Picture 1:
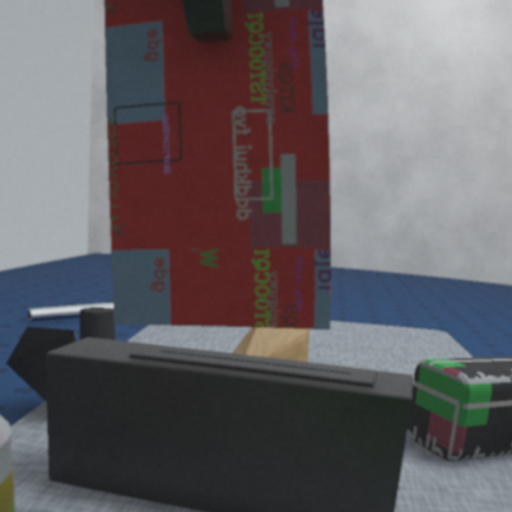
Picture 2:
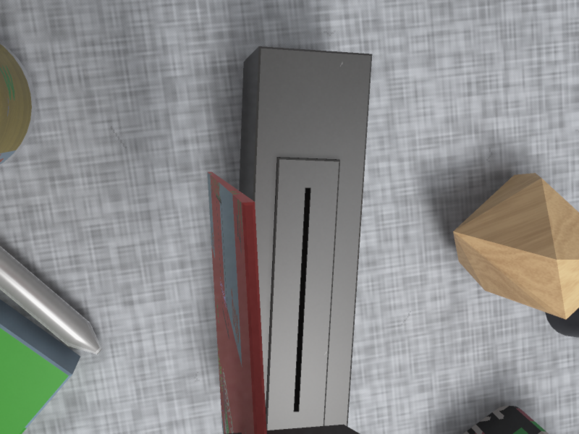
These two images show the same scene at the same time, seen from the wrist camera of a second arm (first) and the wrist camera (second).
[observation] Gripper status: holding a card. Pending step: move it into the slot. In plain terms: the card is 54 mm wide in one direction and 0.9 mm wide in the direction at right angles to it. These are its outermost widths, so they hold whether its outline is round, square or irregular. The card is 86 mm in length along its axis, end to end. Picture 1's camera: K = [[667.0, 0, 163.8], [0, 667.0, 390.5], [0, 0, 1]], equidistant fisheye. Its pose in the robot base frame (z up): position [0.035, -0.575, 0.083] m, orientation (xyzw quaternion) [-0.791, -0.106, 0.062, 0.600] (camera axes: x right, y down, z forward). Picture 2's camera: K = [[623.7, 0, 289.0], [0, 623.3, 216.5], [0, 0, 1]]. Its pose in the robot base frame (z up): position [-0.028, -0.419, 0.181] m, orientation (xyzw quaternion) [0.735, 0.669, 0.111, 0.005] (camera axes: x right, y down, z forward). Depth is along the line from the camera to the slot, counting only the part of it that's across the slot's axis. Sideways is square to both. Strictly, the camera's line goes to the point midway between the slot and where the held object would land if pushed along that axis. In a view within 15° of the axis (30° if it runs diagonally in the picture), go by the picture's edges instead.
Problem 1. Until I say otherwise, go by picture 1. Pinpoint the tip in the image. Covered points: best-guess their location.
[218, 326]
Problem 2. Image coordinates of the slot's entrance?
[252, 361]
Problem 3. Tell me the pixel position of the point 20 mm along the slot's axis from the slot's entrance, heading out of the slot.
[256, 289]
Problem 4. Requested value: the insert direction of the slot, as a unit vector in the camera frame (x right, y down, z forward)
[-0.03, 0.96, 0.27]
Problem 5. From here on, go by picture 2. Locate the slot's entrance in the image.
[302, 302]
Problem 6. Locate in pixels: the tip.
[216, 301]
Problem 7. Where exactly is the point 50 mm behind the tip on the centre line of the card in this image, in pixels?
[233, 388]
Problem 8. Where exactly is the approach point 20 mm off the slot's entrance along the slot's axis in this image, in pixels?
[319, 331]
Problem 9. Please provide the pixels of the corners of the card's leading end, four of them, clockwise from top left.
[207, 178], [211, 178], [225, 418], [221, 419]
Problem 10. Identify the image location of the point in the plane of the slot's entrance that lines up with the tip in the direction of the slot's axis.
[214, 285]
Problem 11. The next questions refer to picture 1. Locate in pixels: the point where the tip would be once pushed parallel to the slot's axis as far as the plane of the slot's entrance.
[216, 376]
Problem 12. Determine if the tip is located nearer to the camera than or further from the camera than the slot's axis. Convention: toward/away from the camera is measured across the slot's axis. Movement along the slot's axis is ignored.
nearer
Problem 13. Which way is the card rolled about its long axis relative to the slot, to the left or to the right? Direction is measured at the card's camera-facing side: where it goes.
right
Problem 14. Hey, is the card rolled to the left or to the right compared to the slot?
right
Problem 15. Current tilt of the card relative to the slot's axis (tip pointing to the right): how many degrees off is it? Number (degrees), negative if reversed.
3
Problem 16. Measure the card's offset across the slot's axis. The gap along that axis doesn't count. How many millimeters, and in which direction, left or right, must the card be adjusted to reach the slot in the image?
9 mm, right
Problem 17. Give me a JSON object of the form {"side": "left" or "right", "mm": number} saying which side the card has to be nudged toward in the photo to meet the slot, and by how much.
{"side": "right", "mm": 9}
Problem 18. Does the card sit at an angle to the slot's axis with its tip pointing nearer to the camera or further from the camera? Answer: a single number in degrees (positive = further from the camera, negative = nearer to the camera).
-1
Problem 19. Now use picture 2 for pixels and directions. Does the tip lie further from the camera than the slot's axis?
no
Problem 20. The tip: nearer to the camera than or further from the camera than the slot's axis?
nearer
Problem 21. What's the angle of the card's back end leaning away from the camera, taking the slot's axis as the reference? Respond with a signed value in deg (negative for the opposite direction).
-3
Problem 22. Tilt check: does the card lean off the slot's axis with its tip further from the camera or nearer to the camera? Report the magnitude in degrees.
further, 3 degrees
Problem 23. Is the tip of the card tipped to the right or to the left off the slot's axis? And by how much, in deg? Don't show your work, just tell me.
left, 1 degree
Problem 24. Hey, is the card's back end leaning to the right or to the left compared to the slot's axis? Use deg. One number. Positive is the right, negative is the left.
1
